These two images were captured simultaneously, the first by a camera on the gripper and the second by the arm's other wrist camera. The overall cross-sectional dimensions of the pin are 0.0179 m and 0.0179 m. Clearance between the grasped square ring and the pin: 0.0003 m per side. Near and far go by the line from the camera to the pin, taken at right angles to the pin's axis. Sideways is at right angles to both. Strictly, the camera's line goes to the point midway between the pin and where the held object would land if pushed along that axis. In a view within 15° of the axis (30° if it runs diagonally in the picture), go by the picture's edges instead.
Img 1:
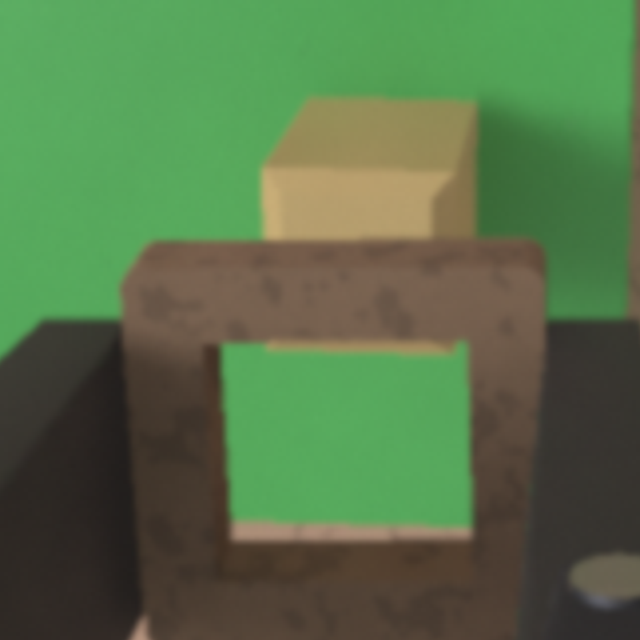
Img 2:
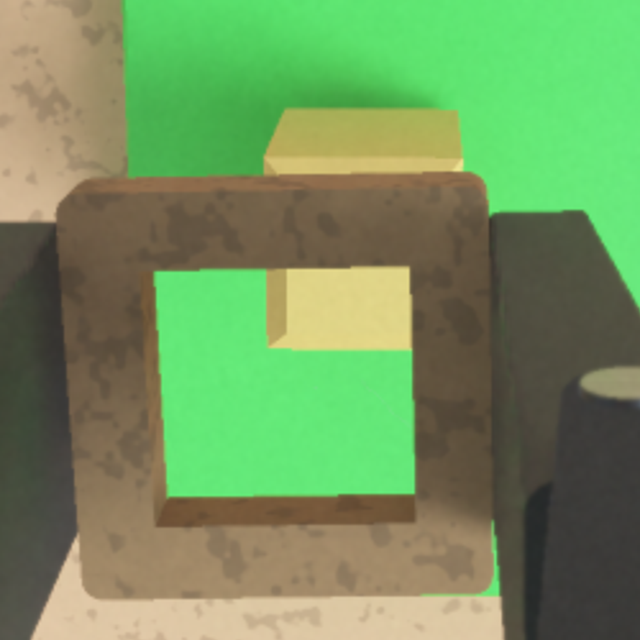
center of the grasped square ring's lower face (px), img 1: (350, 426)
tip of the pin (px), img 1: (356, 268)
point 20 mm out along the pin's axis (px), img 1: (325, 344)
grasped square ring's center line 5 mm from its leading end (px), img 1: (342, 454)
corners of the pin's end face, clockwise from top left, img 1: (280, 194), (431, 198), (431, 341), (283, 337)
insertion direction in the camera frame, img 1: [0.00, -0.26, 0.97]
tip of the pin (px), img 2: (362, 259)
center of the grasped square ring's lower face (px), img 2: (287, 374)
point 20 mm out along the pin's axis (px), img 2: (355, 315)
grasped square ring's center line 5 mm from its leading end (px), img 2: (281, 393)
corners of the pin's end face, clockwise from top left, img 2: (284, 183), (440, 184), (439, 334), (286, 333)
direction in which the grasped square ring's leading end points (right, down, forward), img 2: [0.01, -0.27, 0.96]
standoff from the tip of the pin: 37.1 mm
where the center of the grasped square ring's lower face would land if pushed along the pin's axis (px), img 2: (314, 259)
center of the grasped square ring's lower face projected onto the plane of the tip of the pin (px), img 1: (403, 269)
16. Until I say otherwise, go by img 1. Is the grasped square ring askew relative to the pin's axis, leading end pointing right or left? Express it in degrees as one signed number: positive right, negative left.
-1
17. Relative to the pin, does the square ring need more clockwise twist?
Yes.
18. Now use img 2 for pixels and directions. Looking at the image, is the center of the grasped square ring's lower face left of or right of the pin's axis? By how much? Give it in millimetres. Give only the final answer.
left, 4.3 mm
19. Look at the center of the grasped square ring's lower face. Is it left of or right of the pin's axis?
left
